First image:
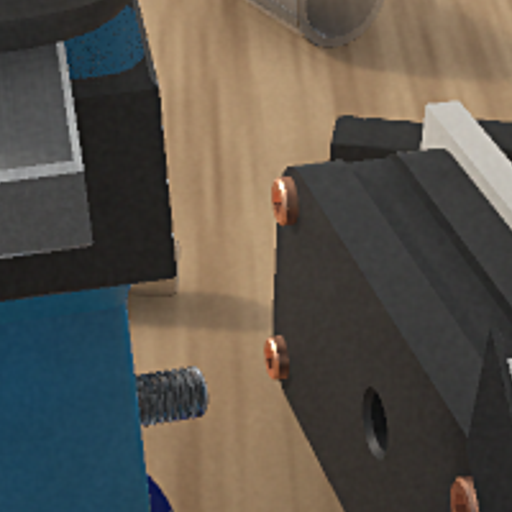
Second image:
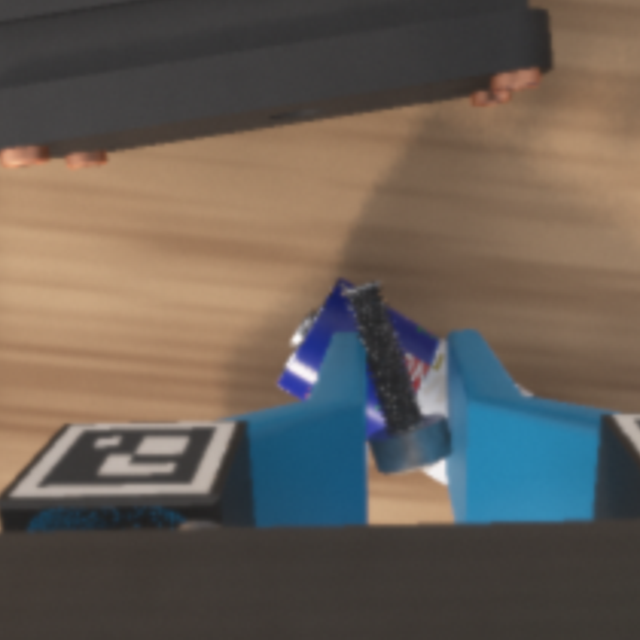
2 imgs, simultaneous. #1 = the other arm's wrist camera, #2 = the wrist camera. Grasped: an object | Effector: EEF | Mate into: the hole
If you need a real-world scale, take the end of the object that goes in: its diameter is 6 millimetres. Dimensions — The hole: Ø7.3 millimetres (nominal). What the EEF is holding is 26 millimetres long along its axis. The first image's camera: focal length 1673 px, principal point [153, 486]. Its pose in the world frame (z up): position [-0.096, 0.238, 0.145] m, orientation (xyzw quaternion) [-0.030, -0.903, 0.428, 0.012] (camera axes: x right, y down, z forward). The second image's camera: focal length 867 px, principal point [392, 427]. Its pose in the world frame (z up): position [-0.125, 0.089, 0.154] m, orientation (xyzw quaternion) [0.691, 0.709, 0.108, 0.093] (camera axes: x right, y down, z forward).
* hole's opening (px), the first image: [374, 423]
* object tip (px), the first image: [198, 391]
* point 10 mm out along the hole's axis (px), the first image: [296, 435]
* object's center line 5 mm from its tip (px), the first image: [156, 398]
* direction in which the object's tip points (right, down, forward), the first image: [0.92, -0.17, 0.36]
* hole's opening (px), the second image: [299, 113]
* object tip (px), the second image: [361, 285]
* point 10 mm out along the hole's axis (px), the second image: [311, 185]
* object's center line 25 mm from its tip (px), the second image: [415, 457]
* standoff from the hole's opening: 23.9 mm
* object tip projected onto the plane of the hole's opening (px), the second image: [333, 100]
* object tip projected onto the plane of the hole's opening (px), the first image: [400, 361]
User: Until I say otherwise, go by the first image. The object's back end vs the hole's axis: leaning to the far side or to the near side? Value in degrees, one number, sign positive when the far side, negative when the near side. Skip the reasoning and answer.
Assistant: -11
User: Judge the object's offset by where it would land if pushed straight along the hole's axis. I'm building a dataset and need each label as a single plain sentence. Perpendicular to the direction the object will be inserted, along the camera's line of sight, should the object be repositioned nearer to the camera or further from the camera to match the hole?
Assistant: It should be repositioned further from the camera.
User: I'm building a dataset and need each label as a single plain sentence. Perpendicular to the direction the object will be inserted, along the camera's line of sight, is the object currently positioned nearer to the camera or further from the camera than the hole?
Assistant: It is positioned nearer to the camera.
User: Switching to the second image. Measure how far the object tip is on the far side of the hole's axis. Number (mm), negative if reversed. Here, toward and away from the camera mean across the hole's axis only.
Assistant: -13.2
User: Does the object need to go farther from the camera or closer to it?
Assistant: Farther from the camera, by 13.2 mm.
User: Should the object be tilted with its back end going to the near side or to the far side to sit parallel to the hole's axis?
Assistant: far side
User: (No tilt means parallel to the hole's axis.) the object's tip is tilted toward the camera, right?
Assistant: no
